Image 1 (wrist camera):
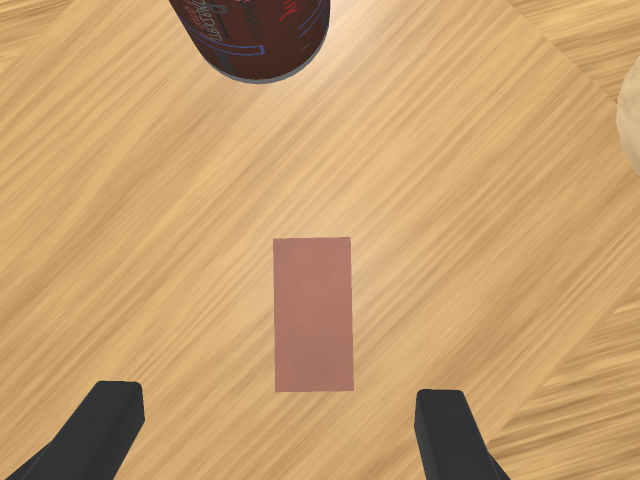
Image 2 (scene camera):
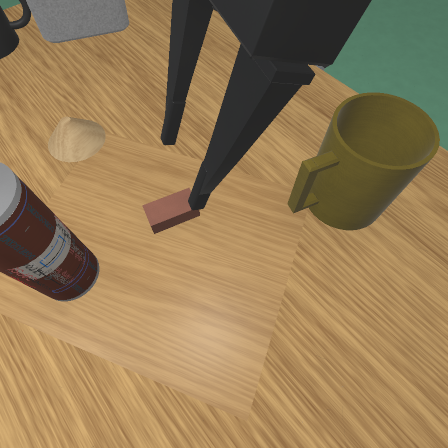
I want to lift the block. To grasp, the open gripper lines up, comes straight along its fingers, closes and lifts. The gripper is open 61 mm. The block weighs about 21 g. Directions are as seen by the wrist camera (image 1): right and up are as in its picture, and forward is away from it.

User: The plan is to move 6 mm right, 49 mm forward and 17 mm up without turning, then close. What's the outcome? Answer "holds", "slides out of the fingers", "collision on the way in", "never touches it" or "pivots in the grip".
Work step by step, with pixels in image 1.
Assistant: Open fingertips: (215, 303) and (407, 308)
Their height above the table: 25 mm
Way in: clear.
Between the pads: nothing. They close 6 mm short of it.
Answer: never touches it

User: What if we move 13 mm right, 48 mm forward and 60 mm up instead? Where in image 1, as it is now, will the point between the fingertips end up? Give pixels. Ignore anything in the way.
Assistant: (331, 167)
